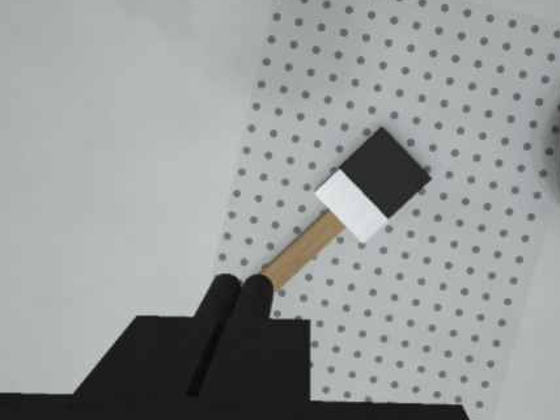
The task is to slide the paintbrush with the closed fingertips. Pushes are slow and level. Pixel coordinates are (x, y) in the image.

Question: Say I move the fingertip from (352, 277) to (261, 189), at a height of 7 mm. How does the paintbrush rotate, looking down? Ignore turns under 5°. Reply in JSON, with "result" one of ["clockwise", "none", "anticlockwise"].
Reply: {"result": "clockwise"}
